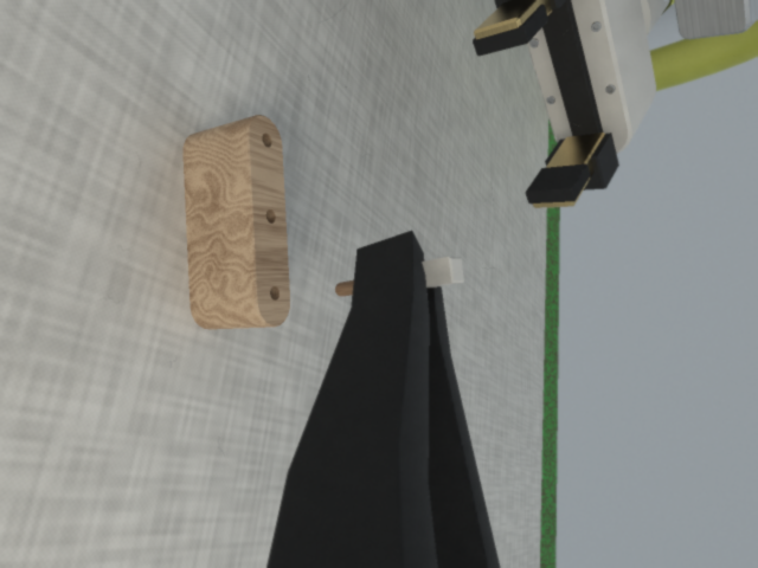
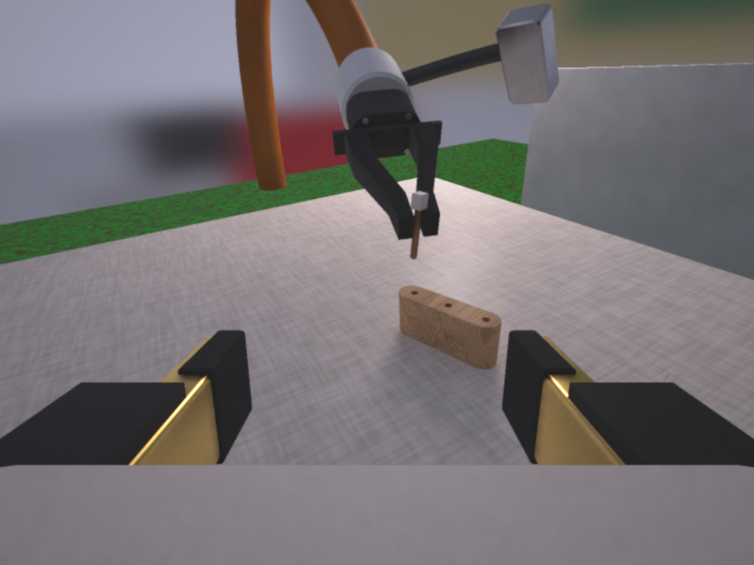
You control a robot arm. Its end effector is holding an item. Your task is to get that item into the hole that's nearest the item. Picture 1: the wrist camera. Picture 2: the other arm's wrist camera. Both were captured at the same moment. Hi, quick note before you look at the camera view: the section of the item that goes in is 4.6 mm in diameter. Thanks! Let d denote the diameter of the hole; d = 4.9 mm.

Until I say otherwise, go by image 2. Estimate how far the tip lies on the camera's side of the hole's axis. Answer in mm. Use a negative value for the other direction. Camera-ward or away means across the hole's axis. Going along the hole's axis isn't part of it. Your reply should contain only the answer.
-0.1

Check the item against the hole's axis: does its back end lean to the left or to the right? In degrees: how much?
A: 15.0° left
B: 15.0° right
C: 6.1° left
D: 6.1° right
D

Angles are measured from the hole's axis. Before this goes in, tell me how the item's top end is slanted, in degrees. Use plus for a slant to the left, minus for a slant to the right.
-6.1°
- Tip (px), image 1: (336, 290)
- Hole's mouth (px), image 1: (274, 293)
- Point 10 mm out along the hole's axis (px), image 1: (297, 291)
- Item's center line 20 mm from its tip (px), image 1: (387, 281)
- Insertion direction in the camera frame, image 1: [-0.86, 0.07, 0.50]
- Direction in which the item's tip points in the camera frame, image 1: [-0.81, 0.14, 0.57]
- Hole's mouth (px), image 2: (414, 292)
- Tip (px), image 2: (413, 259)
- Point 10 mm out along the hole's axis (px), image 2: (414, 280)
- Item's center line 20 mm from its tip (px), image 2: (416, 230)
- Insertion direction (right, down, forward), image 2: [0.05, 0.87, 0.49]
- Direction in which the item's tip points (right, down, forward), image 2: [-0.05, 0.88, 0.48]
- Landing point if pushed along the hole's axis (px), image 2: (413, 292)
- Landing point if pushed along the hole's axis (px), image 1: (275, 294)
